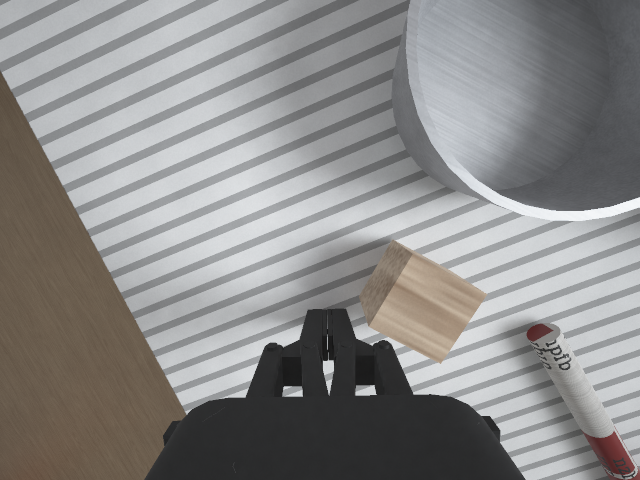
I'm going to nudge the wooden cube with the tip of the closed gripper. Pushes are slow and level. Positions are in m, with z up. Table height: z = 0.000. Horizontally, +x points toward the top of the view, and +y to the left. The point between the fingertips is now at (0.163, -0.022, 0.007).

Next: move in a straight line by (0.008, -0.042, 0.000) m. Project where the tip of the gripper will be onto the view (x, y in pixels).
(403, 307)

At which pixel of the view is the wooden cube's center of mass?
(414, 295)

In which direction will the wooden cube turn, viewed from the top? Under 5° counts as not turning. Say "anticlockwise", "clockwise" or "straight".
anticlockwise

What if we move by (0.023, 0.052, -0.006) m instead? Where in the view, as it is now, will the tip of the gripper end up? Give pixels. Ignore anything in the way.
(235, 276)
